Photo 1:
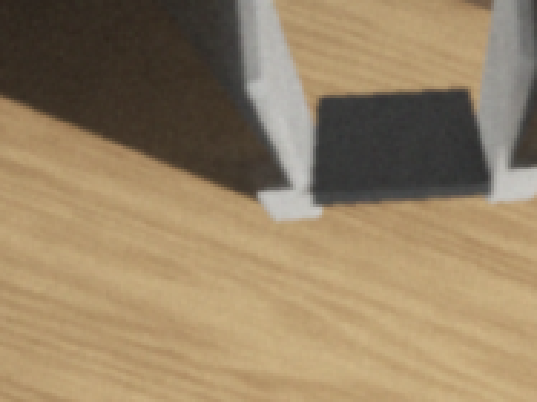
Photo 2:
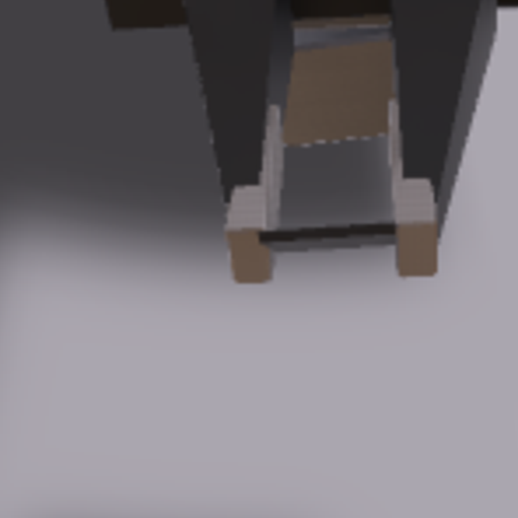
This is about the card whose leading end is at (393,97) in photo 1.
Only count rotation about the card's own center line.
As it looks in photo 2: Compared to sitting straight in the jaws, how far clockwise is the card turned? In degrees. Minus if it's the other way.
-2
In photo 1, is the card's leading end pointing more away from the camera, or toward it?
away
